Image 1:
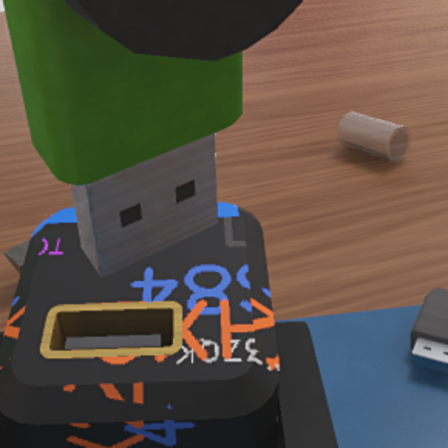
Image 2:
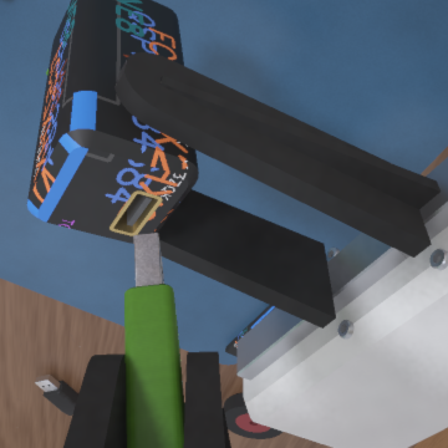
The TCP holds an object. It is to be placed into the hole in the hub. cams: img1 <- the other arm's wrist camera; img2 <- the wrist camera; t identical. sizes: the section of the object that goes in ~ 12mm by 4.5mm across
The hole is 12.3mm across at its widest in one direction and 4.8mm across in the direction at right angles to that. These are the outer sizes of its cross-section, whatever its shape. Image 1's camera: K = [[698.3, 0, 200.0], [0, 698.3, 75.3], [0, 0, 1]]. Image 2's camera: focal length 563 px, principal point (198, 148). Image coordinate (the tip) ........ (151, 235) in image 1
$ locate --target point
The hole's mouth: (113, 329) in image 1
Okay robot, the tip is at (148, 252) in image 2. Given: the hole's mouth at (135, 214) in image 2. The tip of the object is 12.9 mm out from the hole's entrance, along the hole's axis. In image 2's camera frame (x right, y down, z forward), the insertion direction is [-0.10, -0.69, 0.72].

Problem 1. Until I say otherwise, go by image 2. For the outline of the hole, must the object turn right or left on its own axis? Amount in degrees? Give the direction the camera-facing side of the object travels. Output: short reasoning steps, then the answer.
Across its tip, its midline runs from (137, 253) to (160, 251)
Matched to the hole, that would run from (138, 249) to (159, 254)
So it's rolled about 31° left
Answer: Right, 31°
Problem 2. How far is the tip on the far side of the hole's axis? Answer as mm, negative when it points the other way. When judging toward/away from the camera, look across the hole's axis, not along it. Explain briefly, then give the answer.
Image 2: tip at (148, 252), hole at (135, 214)
Image 1: tip at (151, 235), hole at (113, 329)
Let g be the gap along the axis, d the offset away from image 2's camera, and s the offset to the right in image 2
s ≈ 2.5 mm
In image 2 it looks 7.3 mm out along the axis: 0.77 g + 0.64 d - 0.01 s = 7.3
In image 1 it looks 4.7 mm across the axis (right is positive): -0.97 d + 0.24 s = 4.7
Solving: g = 13.0 mm, d = -4.2 mm
Answer: -4.2
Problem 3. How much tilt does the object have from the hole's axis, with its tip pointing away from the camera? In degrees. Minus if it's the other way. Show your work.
If it were straight, the object would be seen about 54° from end-on
It's seen about 55° from end-on
Its rear end leans 55 - 54 = 1° away from the camera, so its tip points toward the camera
Answer: -1
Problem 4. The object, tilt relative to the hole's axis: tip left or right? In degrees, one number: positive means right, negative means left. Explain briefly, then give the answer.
Tip at (148, 252)
30 mm back along its center line: (158, 416)
If it were straight, that would be at (155, 415)
The difference has a component of 2.6 px right
At about 6.65 px/mm, that's 2.6 / 6.65 = 0.4 mm
Its rear end leans asin(0.4 / 30) = 1° that way, so its tip points left
Answer: -1
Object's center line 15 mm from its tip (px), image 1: (137, 100)
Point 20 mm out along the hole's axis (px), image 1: (89, 175)
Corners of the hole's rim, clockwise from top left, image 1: (56, 311), (174, 307), (173, 347), (48, 351)
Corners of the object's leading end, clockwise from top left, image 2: (133, 234), (158, 231), (163, 268), (140, 271)
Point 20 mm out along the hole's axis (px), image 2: (137, 298)
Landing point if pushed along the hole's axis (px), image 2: (146, 200)
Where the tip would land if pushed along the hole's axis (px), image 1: (160, 330)
